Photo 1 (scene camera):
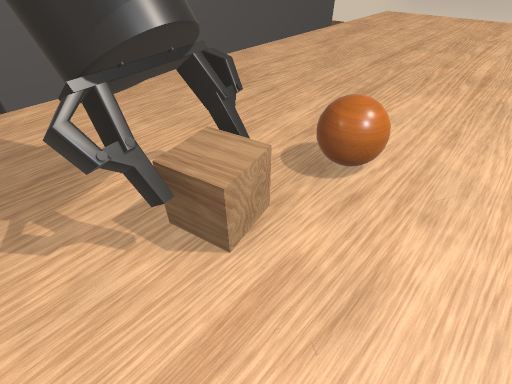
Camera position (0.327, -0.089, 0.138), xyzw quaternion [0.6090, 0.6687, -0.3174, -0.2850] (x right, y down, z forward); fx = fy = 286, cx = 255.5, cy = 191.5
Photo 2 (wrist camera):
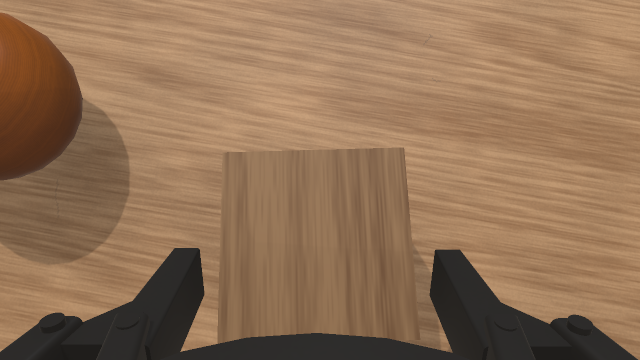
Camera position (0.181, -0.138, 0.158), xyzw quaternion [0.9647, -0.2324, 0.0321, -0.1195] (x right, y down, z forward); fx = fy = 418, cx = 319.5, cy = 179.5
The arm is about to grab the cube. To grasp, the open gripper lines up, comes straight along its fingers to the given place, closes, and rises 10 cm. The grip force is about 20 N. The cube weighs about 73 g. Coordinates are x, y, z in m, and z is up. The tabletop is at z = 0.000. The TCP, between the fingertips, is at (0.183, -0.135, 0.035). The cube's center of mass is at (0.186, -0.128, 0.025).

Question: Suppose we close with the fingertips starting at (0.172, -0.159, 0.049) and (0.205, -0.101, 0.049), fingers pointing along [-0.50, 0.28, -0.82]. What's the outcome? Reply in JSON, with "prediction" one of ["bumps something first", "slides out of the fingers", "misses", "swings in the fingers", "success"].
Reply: {"prediction": "success"}
